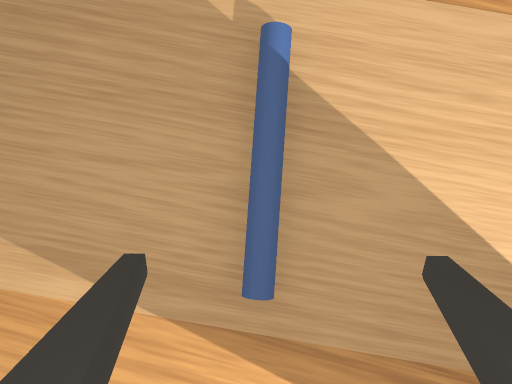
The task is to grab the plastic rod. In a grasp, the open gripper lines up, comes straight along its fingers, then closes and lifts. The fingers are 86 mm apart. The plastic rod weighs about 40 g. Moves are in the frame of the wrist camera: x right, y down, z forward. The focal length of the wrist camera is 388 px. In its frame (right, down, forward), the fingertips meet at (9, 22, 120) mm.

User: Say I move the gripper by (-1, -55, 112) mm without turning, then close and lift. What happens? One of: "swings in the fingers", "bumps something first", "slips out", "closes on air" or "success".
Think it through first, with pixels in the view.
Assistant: Open fingertips: (197, 136) and (341, 137)
Their height above the table: 8 mm
Way in: clear.
The fingers overlap it by 15 mm from their tips.
Width at the pads: 18 mm
Once gripped, the pads press on it about 5° from head-on.
Weight: about 40 g
Center of mass: (267, 160)
The pads can hold that.
Answer: success
